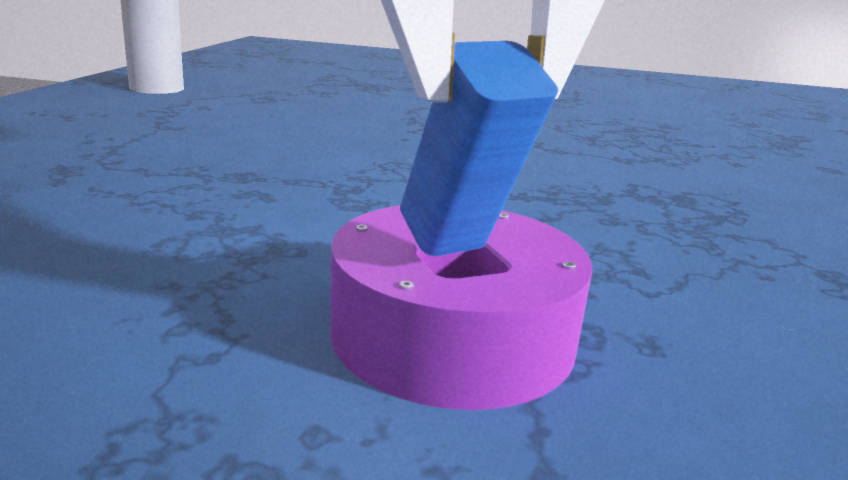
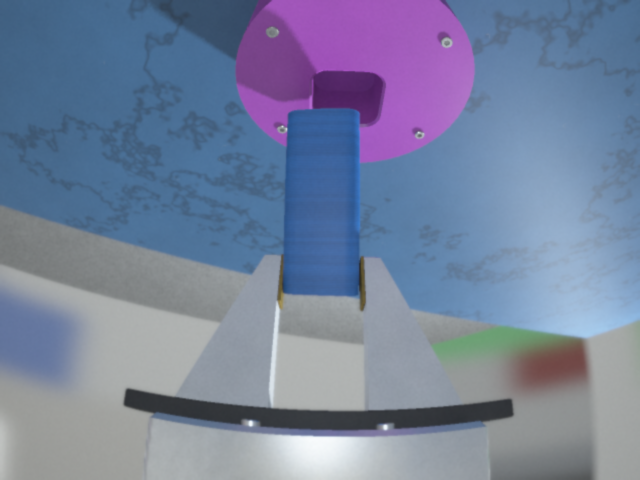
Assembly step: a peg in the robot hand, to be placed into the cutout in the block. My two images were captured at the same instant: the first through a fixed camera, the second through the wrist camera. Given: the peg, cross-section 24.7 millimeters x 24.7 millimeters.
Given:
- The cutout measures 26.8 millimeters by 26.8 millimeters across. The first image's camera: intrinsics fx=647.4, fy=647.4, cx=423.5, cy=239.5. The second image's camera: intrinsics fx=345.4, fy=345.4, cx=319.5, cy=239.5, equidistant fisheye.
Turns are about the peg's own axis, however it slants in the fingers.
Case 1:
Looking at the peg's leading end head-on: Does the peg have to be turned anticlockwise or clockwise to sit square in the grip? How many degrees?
5.7 degrees anticlockwise

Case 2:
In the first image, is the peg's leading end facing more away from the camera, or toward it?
Away

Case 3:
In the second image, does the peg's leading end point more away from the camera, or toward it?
Away
